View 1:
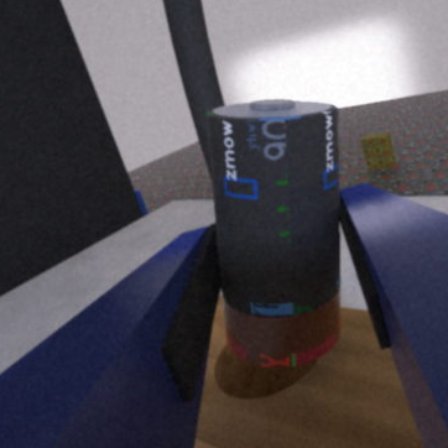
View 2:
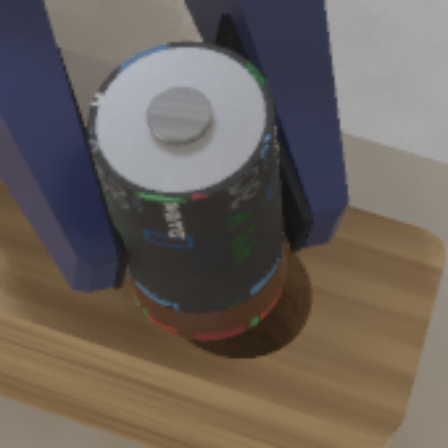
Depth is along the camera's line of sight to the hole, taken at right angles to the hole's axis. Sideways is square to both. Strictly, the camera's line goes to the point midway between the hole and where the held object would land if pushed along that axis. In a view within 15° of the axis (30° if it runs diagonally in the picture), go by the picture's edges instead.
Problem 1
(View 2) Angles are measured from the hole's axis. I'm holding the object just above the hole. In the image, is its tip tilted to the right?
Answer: Yes
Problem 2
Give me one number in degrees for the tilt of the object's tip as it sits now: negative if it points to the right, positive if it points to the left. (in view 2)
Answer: -11°
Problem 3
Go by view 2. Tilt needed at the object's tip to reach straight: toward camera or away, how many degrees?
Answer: Toward, 7°
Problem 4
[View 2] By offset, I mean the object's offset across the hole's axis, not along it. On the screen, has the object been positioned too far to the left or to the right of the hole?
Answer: It has been positioned too far to the left.
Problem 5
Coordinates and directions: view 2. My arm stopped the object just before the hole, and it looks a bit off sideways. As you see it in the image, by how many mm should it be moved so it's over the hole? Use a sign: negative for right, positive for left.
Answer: -5.4 mm
